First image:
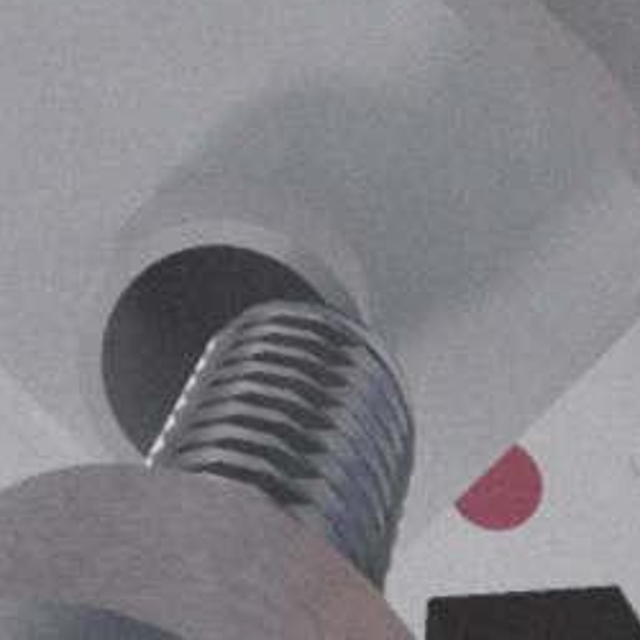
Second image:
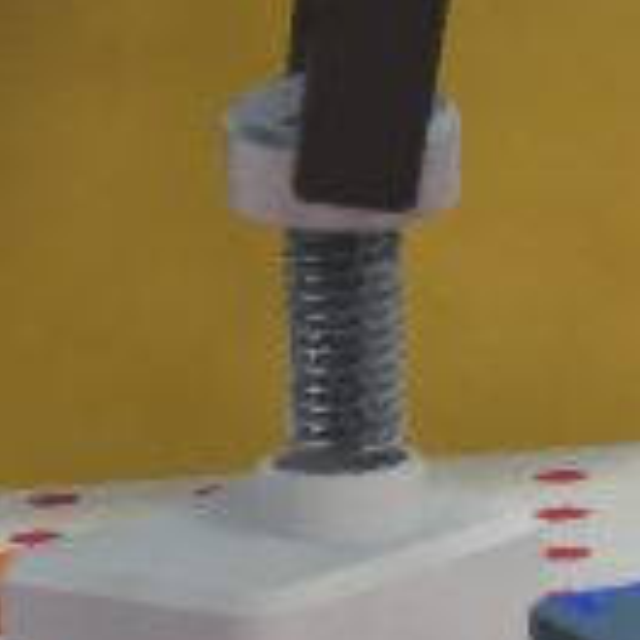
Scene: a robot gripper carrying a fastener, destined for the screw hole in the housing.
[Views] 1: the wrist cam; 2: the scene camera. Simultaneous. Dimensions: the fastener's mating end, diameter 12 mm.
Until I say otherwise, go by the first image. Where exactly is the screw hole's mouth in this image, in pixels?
(223,368)
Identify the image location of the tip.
(308,403)
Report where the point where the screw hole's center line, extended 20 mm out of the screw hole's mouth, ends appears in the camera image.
(189,609)
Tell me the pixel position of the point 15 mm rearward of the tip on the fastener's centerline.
(239,584)
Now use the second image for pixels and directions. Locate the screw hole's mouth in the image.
(339,459)
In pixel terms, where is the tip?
(347,437)
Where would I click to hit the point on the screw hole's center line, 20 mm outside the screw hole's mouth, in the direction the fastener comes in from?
(328,258)
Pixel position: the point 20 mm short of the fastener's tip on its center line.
(343,247)
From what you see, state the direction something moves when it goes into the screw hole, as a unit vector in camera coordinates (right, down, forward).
[0.07, 0.97, 0.21]
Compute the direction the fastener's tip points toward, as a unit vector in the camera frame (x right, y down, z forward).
[0.04, 0.92, 0.39]
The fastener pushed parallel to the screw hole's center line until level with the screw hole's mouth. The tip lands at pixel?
(347,449)
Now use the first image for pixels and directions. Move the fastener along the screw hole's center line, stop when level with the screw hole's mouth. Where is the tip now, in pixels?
(308,392)
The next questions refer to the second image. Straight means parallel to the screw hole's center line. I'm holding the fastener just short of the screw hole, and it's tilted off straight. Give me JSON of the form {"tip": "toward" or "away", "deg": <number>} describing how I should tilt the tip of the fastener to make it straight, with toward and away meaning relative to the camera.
{"tip": "toward", "deg": 11}
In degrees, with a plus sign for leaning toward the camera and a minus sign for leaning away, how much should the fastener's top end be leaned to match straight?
-11°
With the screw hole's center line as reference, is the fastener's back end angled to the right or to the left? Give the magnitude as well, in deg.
right, 2 degrees
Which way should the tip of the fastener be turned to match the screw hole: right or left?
Right
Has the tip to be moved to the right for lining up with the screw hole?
no
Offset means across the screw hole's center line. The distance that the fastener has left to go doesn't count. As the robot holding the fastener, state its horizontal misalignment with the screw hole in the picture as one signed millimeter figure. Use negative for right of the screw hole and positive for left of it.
-0.8 mm
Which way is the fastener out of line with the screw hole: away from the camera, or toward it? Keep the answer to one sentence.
It is out of line away from the camera.
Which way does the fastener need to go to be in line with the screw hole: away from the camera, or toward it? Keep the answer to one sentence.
It needs to go toward the camera.
